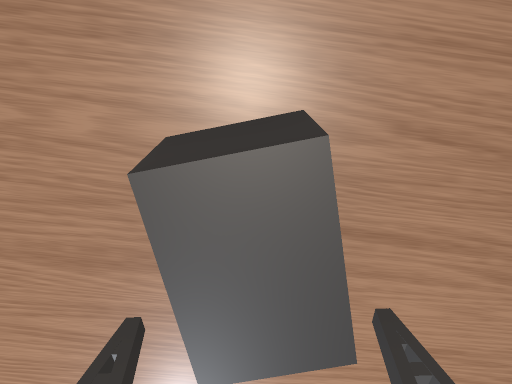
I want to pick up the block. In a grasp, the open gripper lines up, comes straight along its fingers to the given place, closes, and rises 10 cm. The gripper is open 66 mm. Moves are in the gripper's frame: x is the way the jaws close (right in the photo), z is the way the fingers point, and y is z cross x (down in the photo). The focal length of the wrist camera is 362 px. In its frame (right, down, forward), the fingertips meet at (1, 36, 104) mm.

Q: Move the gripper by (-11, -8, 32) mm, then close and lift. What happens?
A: A finger hits the block on the way in.

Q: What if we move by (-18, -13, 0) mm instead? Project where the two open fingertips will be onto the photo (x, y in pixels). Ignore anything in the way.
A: (64, 296) and (313, 287)

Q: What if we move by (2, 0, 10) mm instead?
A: (157, 295) and (371, 288)
